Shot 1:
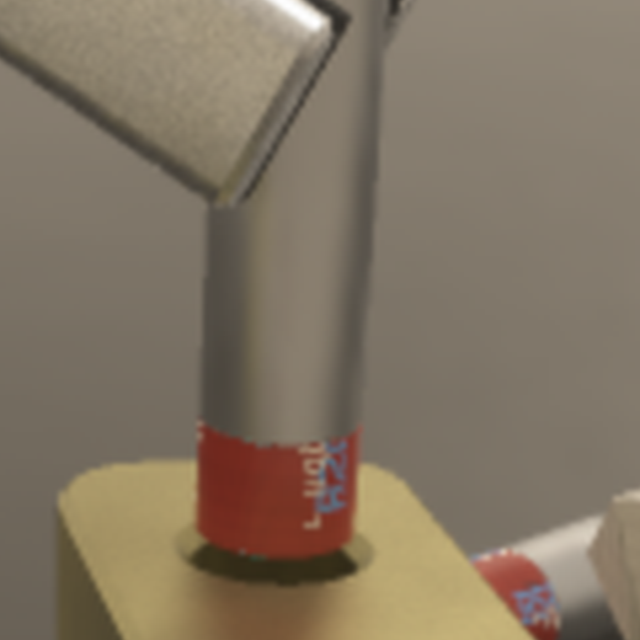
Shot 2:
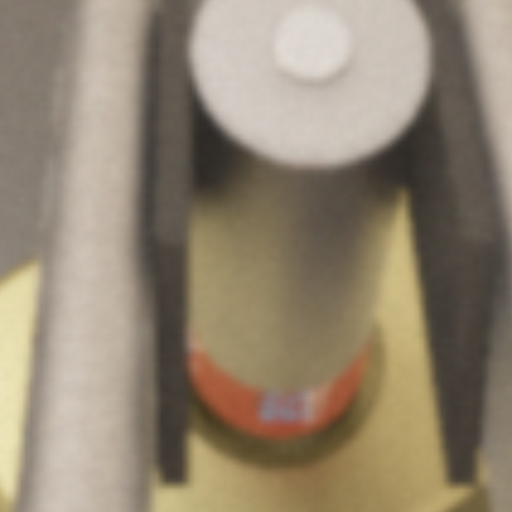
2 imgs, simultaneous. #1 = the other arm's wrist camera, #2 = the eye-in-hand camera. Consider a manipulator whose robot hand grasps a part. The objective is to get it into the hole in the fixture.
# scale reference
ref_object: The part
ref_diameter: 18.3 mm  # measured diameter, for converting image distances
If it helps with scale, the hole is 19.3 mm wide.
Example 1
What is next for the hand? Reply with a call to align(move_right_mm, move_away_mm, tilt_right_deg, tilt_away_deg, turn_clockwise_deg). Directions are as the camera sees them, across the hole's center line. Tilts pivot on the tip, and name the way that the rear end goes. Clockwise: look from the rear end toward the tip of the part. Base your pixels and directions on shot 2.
align(-0.2, 0.0, 0, 0, 0)
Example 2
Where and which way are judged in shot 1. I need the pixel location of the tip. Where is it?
x=274, y=530
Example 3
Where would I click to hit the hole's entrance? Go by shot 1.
x=274, y=547
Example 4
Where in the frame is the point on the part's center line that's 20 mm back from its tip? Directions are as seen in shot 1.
x=283, y=362
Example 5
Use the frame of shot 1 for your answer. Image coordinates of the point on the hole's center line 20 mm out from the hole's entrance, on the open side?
x=282, y=379
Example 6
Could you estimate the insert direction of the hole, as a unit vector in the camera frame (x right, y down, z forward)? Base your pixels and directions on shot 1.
[-0.05, 0.92, 0.40]
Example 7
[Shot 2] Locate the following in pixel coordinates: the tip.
x=276, y=344
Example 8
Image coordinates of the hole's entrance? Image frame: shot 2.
x=273, y=351
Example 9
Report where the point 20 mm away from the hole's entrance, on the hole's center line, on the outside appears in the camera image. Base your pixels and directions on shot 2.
x=281, y=279
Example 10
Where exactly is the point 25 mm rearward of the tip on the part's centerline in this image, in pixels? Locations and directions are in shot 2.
x=287, y=251
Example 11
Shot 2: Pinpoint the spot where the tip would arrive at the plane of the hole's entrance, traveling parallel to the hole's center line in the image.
x=275, y=351
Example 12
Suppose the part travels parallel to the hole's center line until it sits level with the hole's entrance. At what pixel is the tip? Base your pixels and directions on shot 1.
x=273, y=548
